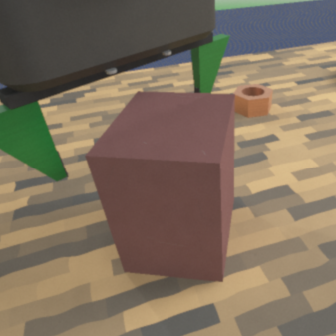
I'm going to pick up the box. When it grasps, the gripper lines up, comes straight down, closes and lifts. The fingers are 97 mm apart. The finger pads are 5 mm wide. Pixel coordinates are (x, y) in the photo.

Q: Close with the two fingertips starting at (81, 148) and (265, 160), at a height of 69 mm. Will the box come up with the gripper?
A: Yes
